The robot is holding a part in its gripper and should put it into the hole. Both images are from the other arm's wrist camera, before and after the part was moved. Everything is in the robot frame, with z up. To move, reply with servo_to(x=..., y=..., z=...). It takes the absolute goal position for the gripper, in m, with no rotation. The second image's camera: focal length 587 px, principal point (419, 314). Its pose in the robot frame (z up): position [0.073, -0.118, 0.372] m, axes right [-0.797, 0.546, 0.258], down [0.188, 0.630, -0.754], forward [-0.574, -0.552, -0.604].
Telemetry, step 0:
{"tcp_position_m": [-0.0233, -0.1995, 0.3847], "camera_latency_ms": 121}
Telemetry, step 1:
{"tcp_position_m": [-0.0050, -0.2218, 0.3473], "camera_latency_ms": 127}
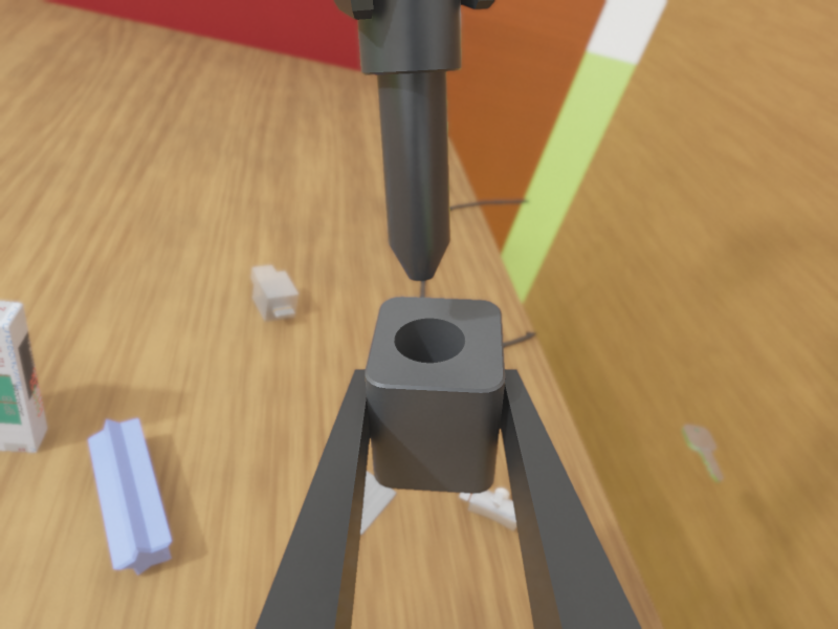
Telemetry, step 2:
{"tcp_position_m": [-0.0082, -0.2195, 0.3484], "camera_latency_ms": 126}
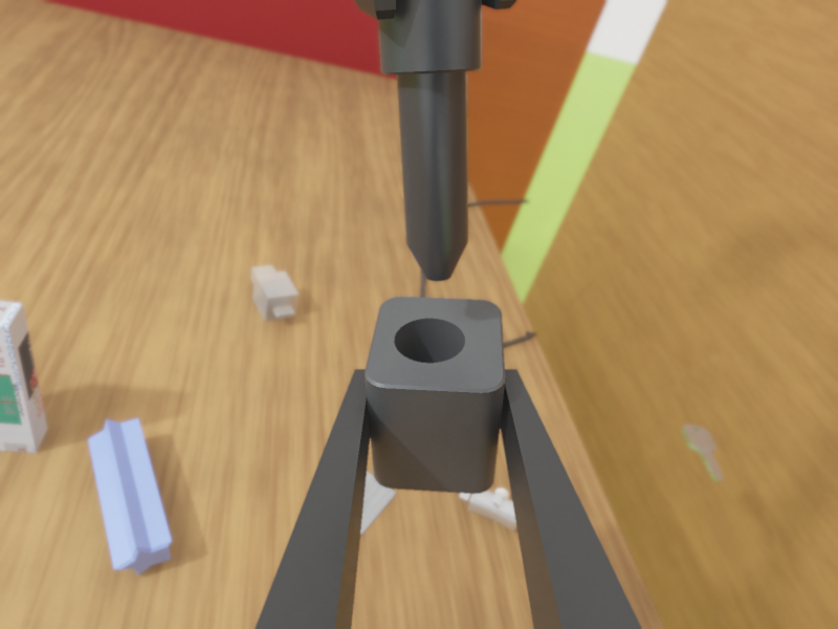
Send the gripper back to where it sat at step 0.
servo_to(x=-0.0233, y=-0.1995, z=0.3847)
